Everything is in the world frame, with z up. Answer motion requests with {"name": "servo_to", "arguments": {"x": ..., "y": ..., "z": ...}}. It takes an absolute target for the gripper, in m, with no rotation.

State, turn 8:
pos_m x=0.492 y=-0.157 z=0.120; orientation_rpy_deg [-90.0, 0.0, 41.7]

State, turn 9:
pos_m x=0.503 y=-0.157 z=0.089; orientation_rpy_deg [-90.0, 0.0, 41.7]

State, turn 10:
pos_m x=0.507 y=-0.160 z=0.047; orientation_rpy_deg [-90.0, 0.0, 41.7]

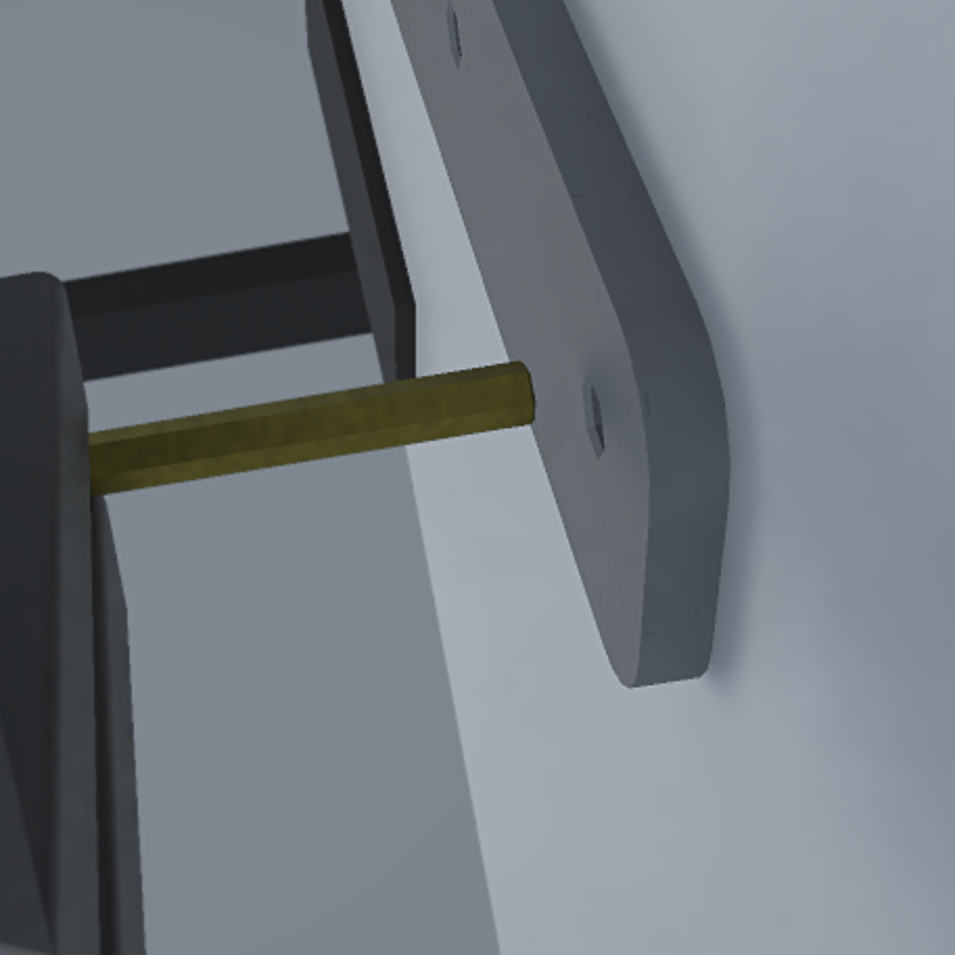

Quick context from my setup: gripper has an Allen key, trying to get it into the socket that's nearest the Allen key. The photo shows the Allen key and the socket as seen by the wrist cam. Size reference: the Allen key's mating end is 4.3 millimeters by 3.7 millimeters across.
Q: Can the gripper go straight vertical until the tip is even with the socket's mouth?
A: {"name": "servo_to", "arguments": {"x": 0.507, "y": -0.160, "z": 0.043}}

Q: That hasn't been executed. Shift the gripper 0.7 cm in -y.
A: {"name": "servo_to", "arguments": {"x": 0.507, "y": -0.167, "z": 0.047}}
